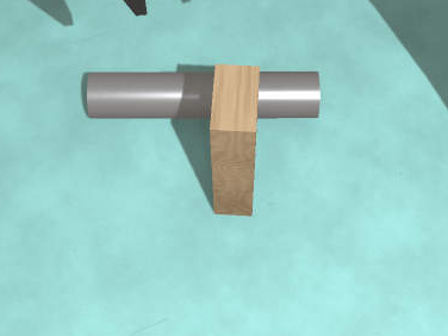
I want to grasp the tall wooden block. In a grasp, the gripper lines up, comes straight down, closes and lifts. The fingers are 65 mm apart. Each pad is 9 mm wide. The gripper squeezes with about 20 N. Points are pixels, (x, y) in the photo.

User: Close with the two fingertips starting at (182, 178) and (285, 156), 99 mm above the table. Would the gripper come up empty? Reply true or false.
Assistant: true
